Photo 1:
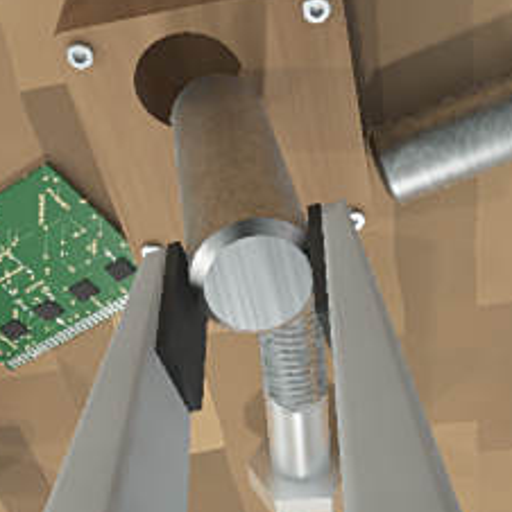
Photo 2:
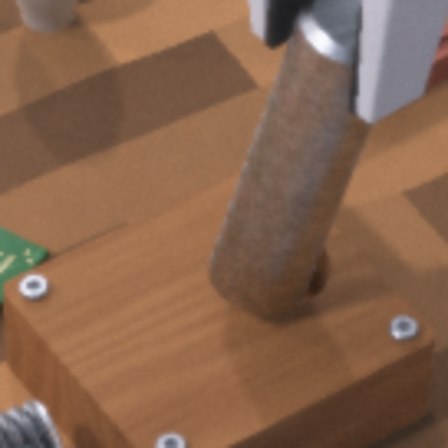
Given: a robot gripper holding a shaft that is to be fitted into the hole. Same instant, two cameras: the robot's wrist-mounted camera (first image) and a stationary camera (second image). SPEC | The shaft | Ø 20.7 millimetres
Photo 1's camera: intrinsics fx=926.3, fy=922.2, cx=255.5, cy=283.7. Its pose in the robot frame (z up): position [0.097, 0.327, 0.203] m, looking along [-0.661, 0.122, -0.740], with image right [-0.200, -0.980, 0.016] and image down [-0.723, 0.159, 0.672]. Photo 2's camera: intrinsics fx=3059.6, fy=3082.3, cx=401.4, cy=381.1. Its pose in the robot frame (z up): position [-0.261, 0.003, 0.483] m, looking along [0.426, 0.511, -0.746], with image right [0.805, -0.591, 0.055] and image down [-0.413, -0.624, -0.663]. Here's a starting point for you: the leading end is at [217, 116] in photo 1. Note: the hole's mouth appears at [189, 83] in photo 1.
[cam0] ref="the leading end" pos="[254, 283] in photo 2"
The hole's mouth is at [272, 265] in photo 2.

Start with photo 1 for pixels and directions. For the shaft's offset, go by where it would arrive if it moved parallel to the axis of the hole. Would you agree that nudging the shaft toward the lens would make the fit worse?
No
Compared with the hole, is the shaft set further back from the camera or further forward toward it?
Further back
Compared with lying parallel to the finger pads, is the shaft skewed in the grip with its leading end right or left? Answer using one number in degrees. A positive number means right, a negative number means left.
-9
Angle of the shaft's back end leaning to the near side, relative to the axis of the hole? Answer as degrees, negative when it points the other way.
13
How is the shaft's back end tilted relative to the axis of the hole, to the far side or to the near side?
Near side
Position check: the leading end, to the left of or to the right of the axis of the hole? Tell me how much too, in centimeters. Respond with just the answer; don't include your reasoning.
0.7 cm right
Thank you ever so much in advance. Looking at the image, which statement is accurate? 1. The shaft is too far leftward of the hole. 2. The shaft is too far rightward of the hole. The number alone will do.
2
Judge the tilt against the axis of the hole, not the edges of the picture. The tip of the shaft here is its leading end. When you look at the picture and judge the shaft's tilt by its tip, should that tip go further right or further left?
The tip should go further right.
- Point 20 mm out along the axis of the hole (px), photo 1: [186, 133]
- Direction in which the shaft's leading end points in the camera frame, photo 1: [-0.12, -0.50, 0.86]
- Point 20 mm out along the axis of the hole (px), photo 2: [274, 197]
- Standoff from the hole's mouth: 0.3 cm
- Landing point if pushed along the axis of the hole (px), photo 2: [254, 294]
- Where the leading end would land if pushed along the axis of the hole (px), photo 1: [217, 108]
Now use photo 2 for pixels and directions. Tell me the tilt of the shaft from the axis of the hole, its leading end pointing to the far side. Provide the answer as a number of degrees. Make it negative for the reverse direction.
0
